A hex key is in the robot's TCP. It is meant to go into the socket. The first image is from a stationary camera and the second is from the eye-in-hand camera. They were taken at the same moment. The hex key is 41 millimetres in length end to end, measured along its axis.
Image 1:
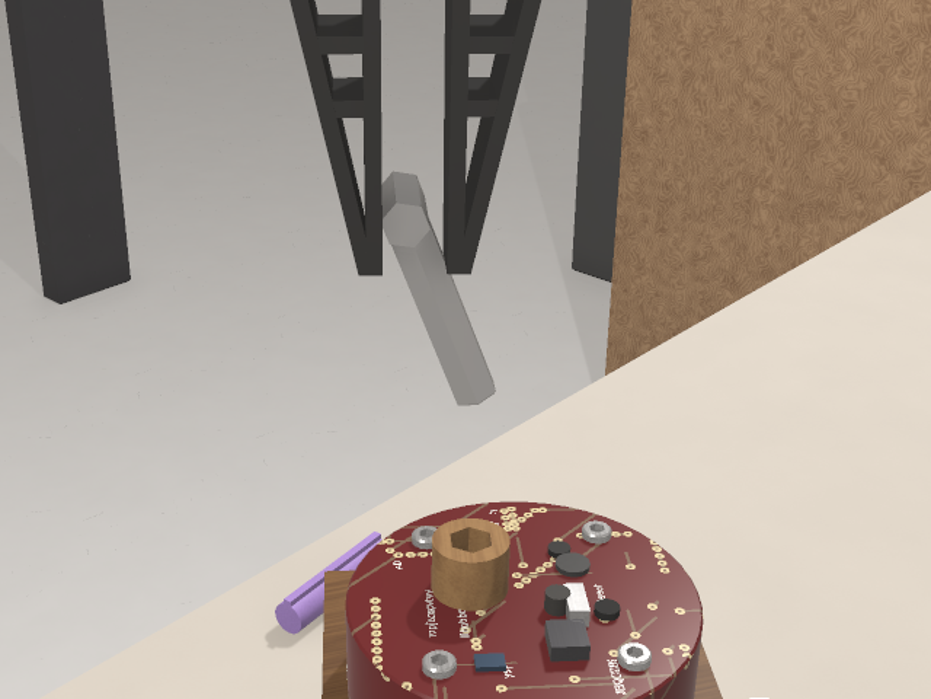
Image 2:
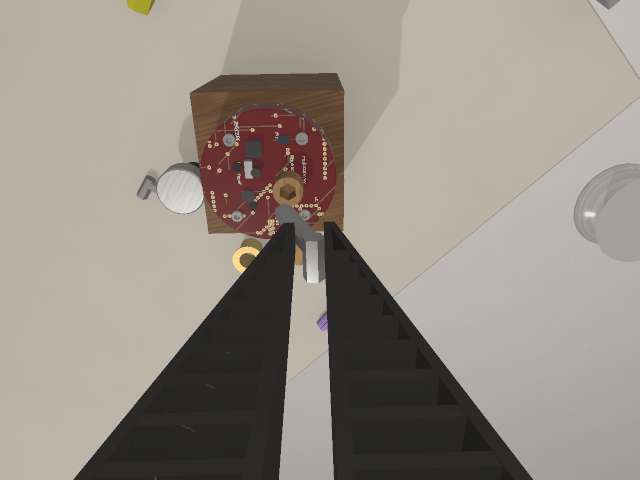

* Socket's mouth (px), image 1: (471, 539)
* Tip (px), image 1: (476, 395)
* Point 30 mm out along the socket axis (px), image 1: (474, 402)
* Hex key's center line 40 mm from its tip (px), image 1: (396, 198)
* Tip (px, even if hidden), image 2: (283, 211)
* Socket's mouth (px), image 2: (287, 192)
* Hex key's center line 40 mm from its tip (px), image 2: (317, 251)
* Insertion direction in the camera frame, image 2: [-0.02, -0.43, 0.90]
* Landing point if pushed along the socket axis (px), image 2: (287, 186)
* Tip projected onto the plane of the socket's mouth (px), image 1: (472, 548)
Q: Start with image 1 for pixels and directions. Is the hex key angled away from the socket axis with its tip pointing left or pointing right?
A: Right
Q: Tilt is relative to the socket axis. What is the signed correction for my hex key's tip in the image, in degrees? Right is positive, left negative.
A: -21°
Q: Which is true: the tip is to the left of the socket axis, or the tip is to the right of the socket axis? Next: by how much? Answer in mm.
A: Right, 0.4 mm
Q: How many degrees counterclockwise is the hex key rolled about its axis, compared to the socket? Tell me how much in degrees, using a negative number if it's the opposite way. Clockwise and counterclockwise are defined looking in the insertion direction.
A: 0
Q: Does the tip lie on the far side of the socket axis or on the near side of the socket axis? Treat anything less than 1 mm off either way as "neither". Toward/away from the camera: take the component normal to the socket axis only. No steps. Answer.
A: Near side
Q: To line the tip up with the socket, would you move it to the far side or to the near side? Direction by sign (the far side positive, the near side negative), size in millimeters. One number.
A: 2.9
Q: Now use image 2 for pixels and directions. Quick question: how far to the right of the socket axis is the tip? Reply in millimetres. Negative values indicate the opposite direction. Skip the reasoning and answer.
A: -0.7
